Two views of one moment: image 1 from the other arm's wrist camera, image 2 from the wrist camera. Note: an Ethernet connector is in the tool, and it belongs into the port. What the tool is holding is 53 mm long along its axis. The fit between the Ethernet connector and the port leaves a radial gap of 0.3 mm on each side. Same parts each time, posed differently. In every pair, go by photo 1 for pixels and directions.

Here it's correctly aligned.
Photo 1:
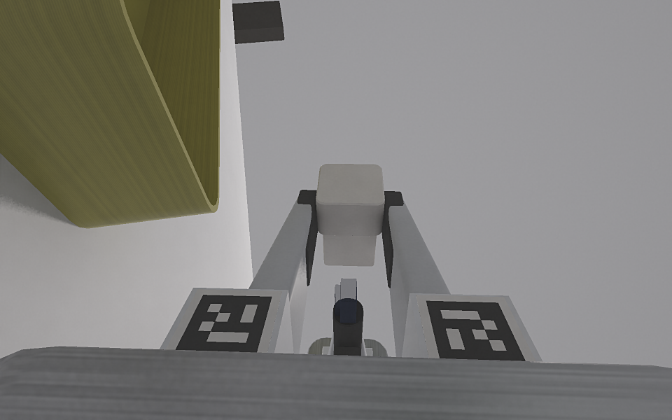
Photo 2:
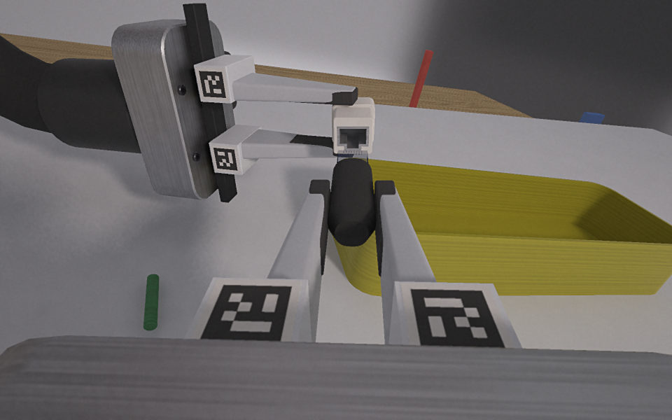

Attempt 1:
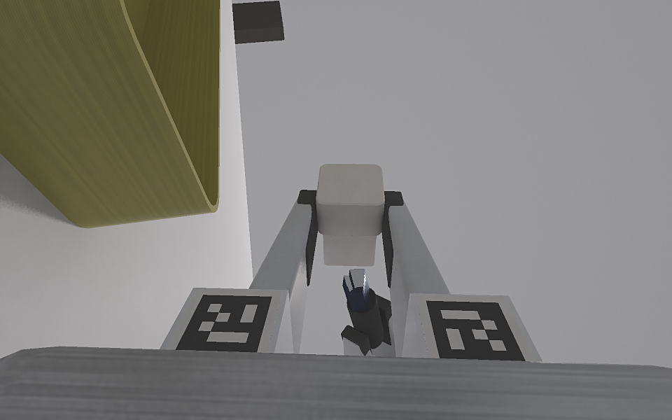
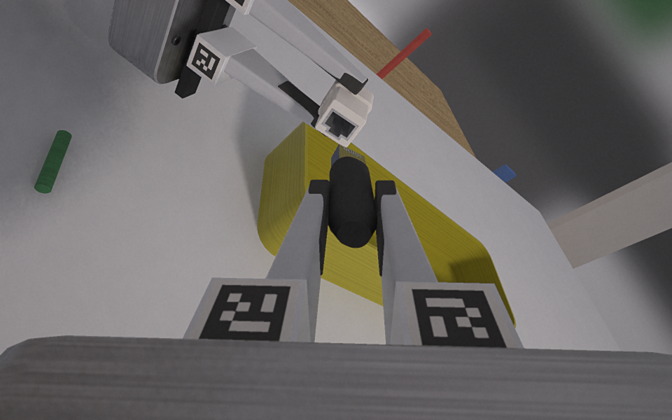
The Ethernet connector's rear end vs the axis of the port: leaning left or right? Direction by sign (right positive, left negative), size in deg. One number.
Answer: 10
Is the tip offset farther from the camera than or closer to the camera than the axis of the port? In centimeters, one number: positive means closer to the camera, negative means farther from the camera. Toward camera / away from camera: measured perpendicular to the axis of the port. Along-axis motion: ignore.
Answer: -0.61
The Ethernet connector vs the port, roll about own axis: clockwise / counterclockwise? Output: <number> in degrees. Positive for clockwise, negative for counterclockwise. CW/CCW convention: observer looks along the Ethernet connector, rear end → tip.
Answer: -5
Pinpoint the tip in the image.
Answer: (355, 279)

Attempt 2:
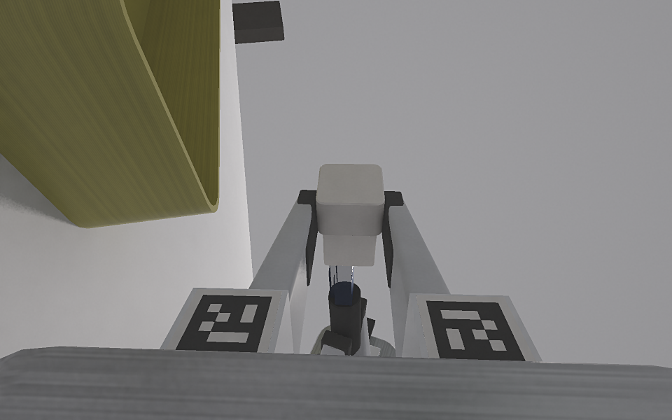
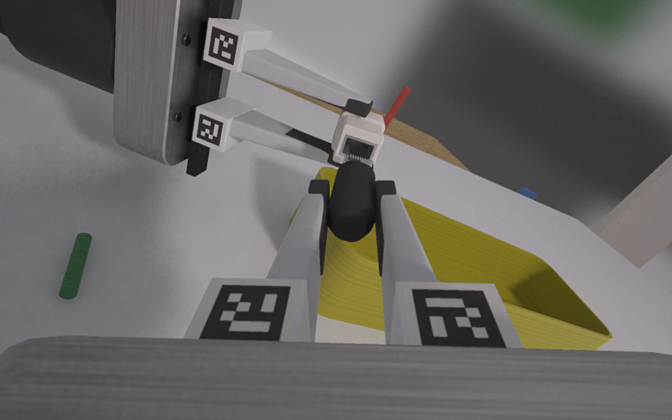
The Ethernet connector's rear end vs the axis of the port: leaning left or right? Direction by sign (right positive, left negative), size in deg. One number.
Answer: 2
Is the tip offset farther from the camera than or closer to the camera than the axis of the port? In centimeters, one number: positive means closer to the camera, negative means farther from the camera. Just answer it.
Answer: -0.03
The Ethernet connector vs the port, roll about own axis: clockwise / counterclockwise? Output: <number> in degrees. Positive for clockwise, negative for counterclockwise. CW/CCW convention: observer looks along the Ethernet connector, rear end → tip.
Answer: -3
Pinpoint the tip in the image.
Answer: (343, 267)
